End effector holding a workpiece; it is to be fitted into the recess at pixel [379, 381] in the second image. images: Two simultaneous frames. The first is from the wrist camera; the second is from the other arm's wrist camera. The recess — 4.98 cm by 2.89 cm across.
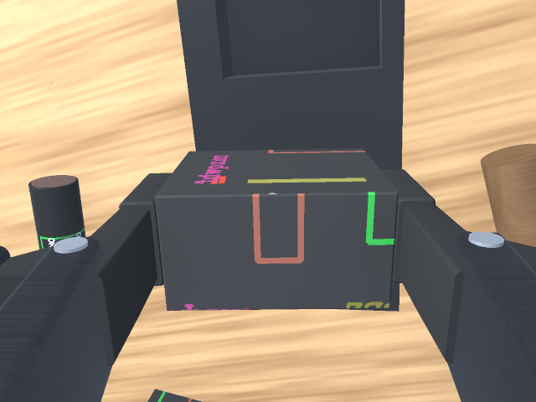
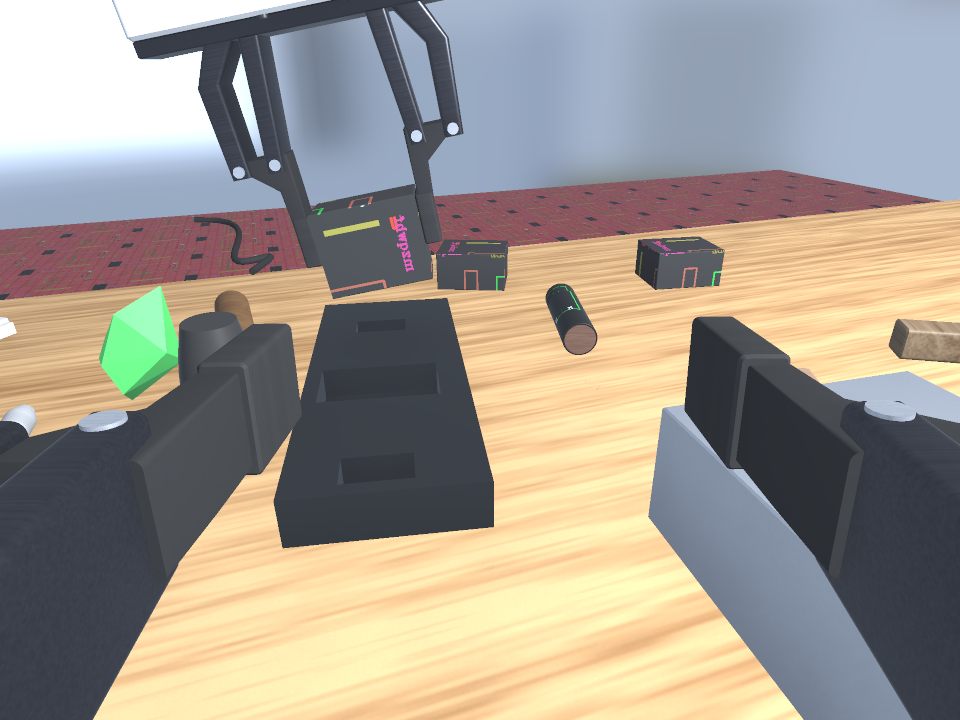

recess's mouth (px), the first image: (297, 24)
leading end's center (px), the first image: (276, 194)
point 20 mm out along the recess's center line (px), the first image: (287, 22)
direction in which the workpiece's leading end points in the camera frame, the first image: [0.01, -0.33, 0.95]
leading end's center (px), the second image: (384, 280)
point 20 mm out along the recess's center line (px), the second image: (375, 338)
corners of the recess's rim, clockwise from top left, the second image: (322, 370), (435, 362), (440, 393), (315, 402)
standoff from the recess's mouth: 30.1 mm
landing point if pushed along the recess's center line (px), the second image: (389, 339)
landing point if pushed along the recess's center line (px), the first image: (291, 166)
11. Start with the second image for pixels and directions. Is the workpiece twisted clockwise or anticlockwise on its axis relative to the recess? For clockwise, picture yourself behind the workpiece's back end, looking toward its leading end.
clockwise
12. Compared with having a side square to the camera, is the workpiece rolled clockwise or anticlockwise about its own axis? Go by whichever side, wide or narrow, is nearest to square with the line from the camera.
clockwise
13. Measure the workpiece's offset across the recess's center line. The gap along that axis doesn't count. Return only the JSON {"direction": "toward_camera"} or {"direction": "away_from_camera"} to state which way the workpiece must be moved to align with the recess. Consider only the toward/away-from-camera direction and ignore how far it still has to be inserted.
{"direction": "toward_camera"}
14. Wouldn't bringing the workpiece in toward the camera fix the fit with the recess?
Yes
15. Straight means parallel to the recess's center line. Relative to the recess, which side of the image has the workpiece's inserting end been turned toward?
Right
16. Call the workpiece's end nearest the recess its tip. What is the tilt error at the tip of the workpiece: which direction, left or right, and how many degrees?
Right, 10°
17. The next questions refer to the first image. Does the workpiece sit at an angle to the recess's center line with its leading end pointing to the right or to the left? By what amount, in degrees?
10° left
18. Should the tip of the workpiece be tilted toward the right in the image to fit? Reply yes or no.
yes
